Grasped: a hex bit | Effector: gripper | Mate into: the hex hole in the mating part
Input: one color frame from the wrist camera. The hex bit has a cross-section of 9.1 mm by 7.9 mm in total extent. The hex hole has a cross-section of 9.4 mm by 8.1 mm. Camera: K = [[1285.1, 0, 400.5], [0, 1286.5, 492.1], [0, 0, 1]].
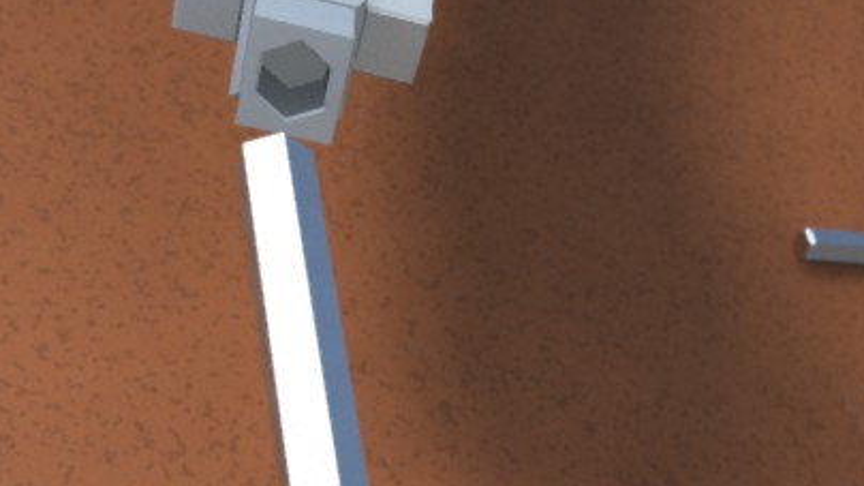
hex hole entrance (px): (293, 81)
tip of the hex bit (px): (273, 156)
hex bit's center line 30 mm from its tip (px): (308, 385)
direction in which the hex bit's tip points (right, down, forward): [-0.16, -0.90, 0.40]
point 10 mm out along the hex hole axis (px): (290, 111)
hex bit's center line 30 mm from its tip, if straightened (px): (259, 276)
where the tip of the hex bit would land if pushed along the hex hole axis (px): (277, 119)
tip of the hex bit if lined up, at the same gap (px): (290, 117)
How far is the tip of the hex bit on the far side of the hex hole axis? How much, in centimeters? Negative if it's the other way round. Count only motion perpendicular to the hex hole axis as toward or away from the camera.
+0.5
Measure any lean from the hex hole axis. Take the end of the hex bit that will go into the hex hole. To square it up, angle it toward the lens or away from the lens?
Away from the lens
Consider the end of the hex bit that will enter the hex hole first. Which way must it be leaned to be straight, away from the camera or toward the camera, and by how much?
Away from the camera, 28.6°
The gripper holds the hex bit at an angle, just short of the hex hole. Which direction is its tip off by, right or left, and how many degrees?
Left, 11.8 degrees
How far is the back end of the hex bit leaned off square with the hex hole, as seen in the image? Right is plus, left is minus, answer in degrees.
11.8°
